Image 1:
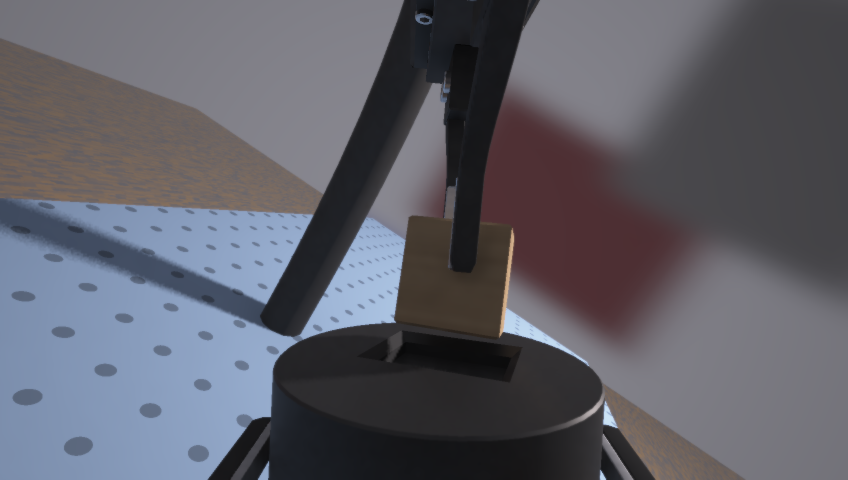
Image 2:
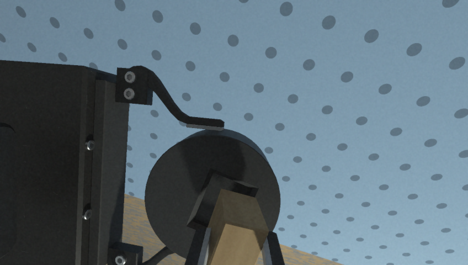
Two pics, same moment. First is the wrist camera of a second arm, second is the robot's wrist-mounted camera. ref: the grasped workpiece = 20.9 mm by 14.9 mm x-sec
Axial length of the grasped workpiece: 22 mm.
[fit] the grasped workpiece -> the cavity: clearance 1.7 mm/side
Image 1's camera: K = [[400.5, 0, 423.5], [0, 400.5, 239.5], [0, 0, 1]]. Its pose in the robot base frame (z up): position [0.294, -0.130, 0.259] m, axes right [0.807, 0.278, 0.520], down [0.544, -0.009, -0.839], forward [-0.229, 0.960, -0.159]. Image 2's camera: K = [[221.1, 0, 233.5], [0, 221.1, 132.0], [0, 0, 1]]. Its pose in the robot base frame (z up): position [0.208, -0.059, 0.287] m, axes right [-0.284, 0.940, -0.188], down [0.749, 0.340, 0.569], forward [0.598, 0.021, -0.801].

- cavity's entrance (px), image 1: (445, 351)
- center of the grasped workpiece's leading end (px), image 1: (451, 328)
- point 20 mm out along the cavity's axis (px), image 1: (450, 252)
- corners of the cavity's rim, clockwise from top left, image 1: (370, 355), (406, 333), (512, 348), (499, 376)
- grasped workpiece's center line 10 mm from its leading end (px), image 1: (457, 281)
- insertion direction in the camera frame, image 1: [-0.05, 1.00, 0.02]
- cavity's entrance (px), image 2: (221, 207)
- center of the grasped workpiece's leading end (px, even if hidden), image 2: (230, 214)
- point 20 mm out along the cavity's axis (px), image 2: (217, 234)
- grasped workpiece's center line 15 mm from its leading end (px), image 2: (234, 239)
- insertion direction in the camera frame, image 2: [0.02, -0.12, 0.99]
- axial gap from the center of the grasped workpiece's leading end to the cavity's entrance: 3.8 mm
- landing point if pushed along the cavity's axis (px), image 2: (230, 210)
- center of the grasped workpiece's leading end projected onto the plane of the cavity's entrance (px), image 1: (450, 346)
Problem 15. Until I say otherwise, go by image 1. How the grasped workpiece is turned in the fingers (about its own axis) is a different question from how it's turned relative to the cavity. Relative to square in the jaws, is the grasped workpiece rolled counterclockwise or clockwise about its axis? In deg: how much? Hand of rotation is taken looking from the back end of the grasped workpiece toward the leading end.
18° clockwise
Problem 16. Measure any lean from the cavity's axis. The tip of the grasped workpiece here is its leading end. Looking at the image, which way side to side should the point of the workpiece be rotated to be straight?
Right
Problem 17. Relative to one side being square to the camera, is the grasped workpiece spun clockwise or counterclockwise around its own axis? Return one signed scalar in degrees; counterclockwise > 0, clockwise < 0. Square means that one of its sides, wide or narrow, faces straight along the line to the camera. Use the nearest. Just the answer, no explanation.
-10
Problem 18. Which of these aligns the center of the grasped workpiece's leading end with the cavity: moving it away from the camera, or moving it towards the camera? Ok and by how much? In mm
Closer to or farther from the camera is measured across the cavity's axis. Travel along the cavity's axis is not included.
3.9 mm towards
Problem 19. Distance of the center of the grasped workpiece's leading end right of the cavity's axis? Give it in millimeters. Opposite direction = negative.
0.9
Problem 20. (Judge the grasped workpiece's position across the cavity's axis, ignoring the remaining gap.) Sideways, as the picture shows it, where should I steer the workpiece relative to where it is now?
Further left
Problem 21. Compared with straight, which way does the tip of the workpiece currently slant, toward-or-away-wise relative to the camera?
Toward the camera
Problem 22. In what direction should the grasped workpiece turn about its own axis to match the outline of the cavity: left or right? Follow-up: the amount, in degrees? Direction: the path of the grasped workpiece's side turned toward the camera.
4° left
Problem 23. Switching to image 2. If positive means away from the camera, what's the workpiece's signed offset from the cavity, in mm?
+1.0 mm
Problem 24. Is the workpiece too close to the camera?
No.
